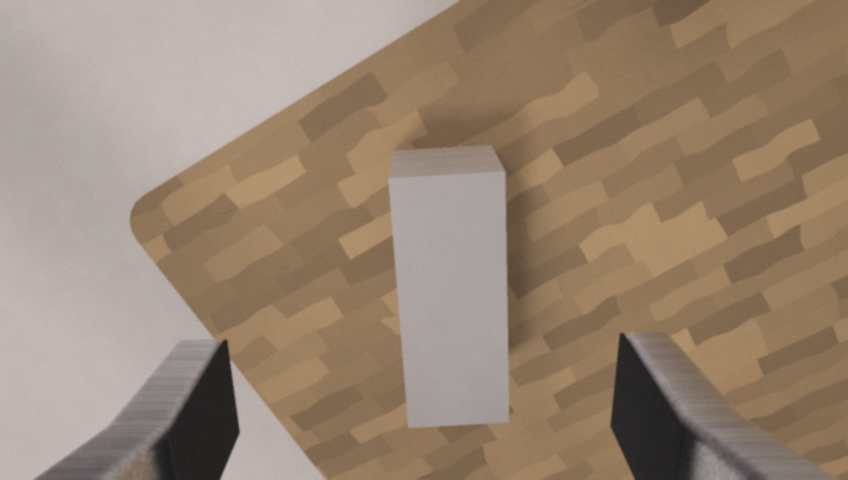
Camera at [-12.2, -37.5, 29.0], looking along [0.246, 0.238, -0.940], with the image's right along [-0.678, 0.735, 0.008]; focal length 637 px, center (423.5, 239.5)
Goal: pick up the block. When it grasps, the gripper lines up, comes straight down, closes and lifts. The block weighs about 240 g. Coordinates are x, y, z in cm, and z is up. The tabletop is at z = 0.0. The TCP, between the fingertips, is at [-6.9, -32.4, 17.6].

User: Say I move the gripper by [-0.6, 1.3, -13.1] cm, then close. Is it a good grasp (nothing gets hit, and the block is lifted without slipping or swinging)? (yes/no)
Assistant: yes
